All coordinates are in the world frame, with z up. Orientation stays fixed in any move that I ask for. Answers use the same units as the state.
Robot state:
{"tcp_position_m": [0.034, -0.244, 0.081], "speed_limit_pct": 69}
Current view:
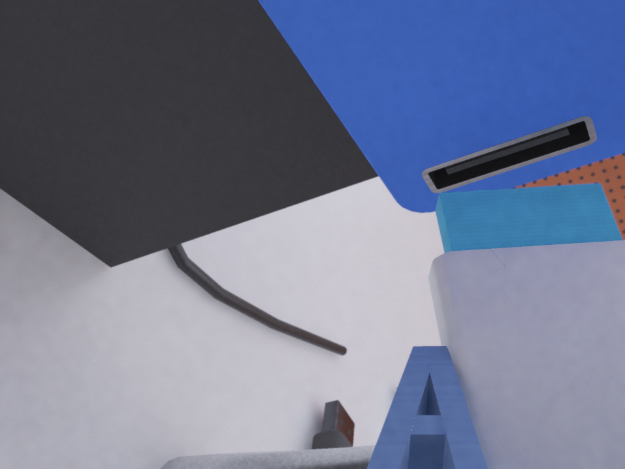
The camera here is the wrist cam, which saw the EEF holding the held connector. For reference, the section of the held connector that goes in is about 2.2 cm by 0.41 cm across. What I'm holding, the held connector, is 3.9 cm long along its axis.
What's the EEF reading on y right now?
-0.244 m
